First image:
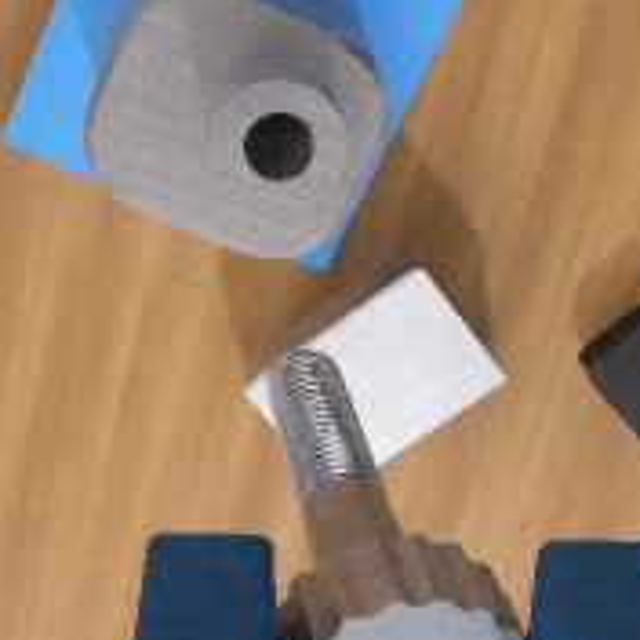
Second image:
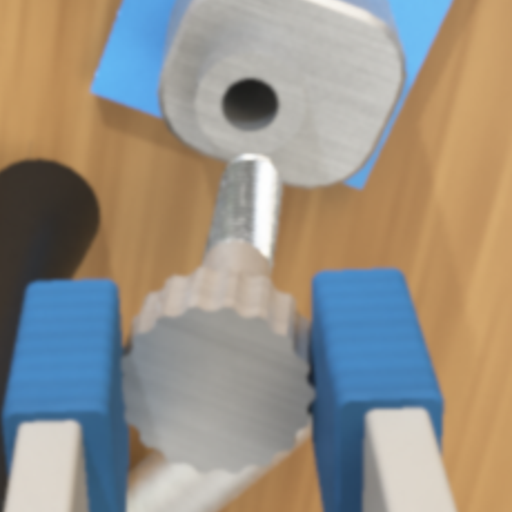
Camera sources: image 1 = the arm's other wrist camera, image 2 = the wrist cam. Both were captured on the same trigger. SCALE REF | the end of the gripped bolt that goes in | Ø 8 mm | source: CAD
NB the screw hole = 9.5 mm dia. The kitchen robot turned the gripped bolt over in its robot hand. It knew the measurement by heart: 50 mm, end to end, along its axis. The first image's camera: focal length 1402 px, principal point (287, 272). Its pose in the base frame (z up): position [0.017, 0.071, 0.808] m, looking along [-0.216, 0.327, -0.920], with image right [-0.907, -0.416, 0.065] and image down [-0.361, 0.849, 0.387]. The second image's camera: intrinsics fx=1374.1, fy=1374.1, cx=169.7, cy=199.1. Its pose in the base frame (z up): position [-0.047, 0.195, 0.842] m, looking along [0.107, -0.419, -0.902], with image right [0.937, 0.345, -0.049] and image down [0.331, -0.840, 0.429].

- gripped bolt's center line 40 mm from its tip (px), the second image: (223, 340)
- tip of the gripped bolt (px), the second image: (252, 181)
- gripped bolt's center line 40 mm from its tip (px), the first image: (382, 625)
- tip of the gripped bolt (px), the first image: (303, 381)
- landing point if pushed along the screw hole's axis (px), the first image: (275, 211)
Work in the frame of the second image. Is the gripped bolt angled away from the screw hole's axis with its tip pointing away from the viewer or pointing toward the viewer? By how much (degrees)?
away, 1°
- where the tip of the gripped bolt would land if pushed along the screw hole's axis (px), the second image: (250, 52)
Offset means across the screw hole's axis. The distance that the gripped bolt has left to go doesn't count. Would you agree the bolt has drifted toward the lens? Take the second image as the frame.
Yes
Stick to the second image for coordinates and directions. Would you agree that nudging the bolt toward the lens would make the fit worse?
Yes
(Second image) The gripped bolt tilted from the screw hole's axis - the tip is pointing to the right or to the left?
right
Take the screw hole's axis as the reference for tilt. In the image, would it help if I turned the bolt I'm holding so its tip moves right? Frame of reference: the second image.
No
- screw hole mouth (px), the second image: (250, 105)
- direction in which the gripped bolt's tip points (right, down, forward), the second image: [0.13, -0.42, 0.90]
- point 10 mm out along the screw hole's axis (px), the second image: (250, 128)
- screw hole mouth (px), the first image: (279, 147)
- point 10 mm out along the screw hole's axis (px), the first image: (284, 171)
